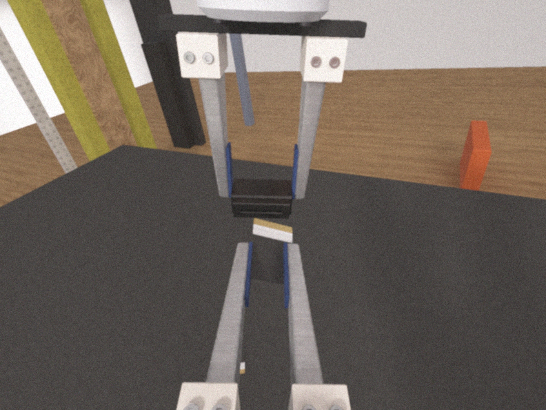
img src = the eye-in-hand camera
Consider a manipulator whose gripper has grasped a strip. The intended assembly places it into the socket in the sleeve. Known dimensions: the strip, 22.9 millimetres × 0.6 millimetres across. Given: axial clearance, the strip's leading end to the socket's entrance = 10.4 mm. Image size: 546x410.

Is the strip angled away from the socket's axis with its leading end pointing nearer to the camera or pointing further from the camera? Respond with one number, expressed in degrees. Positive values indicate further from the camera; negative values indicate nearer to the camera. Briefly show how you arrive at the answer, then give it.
If it were straight, the strip would be seen about 42° from end-on
It's seen about 56° from end-on
Its tail end leans 56 - 42 = 14° further from the camera, so its leading end points nearer to the camera
Final answer: -14
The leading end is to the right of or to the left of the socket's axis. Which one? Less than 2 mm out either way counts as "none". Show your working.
Leading end at (273, 223), socket at (261, 211)
Gap along the axis ≈ 10.4 mm
Pushed straight in, it lands at (273, 211)
Its miss has a component of 12.1 px to the right
Scale that way ≈ 1.71 px/mm
Offset = 12.1 / 1.71 = 7.1 mm
Final answer: Right
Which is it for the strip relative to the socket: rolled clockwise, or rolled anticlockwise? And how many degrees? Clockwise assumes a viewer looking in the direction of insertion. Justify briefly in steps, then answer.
Across its leading end, its midline runs from (254, 218) to (291, 227)
Matched to the socket, that would run from (253, 222) to (293, 223)
So it's rolled about 22° clockwise
Final answer: Clockwise, 22°
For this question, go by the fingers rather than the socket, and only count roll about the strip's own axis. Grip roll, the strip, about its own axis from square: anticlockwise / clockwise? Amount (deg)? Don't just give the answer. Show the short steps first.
Across its leading end, its midline runs from (254, 218) to (291, 227)
Square in the fingers, that would run from (253, 222) to (293, 223)
So it's rolled about 22° clockwise
Final answer: Clockwise, 22°
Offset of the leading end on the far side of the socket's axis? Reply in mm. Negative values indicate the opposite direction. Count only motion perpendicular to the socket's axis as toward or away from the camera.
-0.5
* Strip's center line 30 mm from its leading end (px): (272, 273)
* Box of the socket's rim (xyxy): [240, 209, 282, 213]
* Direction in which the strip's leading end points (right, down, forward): [0.02, -0.80, 0.60]
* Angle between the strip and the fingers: 14°
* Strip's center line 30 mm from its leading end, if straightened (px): (273, 265)
